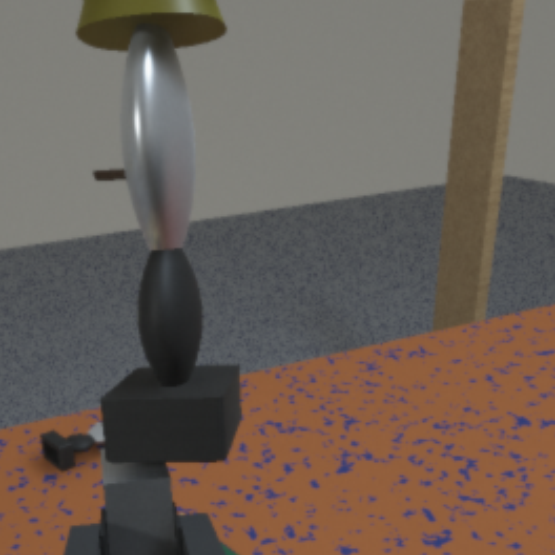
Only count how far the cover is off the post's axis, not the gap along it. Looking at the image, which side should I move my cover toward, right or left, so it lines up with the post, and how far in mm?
Left, 8.2 mm
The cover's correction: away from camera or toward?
Toward the camera.
